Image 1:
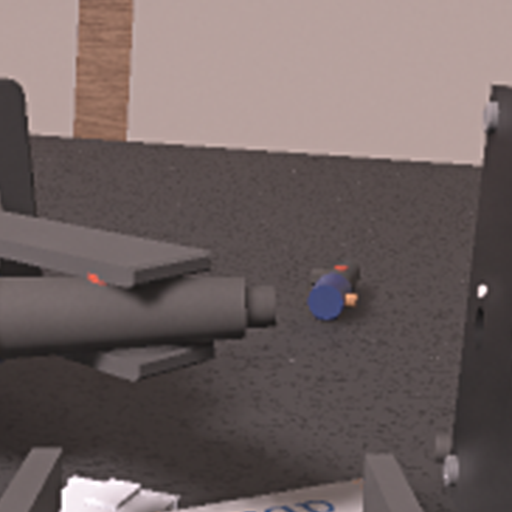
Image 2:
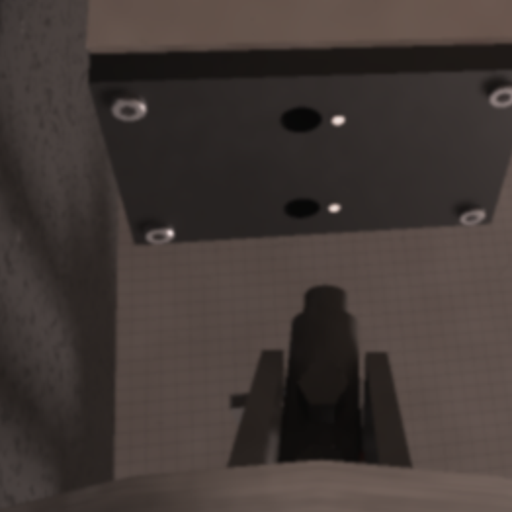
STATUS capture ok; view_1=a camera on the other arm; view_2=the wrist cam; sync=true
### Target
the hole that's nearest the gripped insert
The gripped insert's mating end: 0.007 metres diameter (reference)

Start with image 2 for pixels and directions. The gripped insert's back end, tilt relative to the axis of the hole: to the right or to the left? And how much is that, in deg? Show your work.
Tip at (326, 295)
20 mm back along its center line: (321, 413)
If it were straight, that would be at (336, 413)
The difference has a component of 15.1 px to the left
At about 6.82 px/mm, that's 15.1 / 6.82 = 2.2 mm
Its back end leans asin(2.2 / 20) = 6° that way, so its tip points to the right
Final answer: 6 deg left
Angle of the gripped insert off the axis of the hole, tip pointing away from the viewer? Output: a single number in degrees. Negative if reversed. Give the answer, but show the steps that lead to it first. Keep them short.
If it were straight, the gripped insert would be seen about 62° from end-on
It's seen about 61° from end-on
Its back end leans 62 - 61 = 1° toward the viewer, so its tip points away from the viewer
Final answer: +1
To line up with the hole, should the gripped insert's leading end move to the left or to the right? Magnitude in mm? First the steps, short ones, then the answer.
Tip at (326, 295), hole at (301, 120)
Gap along the axis ≈ 35.7 mm
Pushed straight in, it lands at (310, 119)
Its miss has a component of 9.1 px to the right
Scale that way ≈ 5.64 px/mm
Offset = 9.1 / 5.64 = 1.6 mm
Final answer: 1.6 mm left
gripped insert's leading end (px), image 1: (275, 306)
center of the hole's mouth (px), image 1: (479, 328)
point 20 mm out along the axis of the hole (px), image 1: (365, 321)
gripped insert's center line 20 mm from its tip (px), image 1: (156, 311)
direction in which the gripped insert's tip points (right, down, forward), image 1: [0.99, -0.04, 0.11]
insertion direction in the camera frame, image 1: [0.99, 0.07, 0.15]
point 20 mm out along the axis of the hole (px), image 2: (309, 213)
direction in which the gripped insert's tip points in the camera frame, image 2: [-0.04, -0.83, 0.55]
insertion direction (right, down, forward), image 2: [-0.15, -0.84, 0.52]
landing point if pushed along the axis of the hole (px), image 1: (480, 319)
